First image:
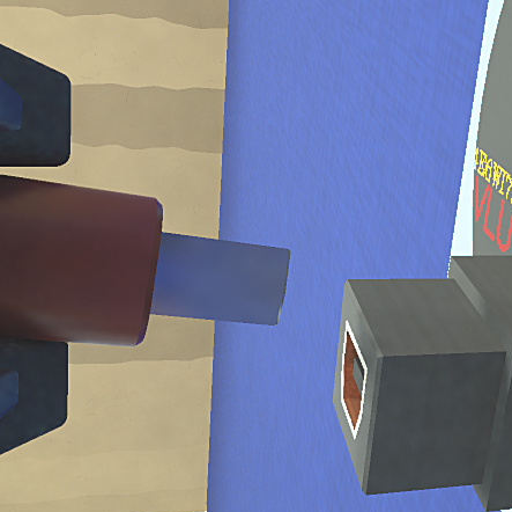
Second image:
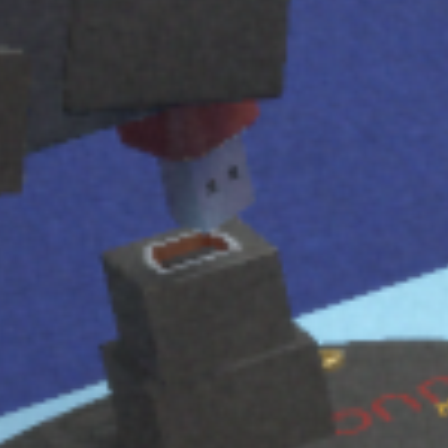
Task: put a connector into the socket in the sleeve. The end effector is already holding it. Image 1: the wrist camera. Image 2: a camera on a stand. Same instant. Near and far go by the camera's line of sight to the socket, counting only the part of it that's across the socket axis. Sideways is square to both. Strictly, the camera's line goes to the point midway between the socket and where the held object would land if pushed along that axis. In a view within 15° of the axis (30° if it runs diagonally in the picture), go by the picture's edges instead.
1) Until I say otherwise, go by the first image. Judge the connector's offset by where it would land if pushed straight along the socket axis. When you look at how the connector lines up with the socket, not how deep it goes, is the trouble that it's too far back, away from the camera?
No

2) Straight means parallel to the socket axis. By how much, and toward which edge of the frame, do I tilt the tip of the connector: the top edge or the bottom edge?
6.6° toward the top edge

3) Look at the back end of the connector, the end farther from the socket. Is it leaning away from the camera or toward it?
Toward it

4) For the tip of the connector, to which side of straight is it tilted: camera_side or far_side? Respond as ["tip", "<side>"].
["tip", "far_side"]

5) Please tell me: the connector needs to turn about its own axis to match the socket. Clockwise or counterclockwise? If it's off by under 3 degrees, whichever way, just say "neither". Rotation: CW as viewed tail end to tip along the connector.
clockwise
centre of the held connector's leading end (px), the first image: (275, 286)
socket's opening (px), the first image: (352, 382)
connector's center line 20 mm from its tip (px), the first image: (51, 260)
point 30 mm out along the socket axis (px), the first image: (39, 397)
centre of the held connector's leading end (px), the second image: (208, 211)
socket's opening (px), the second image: (188, 249)
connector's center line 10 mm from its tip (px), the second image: (193, 142)
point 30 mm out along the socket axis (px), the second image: (141, 26)
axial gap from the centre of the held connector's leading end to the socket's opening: 8.7 mm
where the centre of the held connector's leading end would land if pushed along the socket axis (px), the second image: (222, 276)
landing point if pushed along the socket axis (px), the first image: (362, 285)

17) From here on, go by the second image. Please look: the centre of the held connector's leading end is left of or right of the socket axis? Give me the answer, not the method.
right

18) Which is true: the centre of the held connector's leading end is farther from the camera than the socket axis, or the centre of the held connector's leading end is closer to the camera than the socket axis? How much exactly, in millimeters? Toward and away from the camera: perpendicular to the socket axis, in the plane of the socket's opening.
closer, 10.8 mm

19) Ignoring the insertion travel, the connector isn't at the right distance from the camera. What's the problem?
It's too close to the camera.
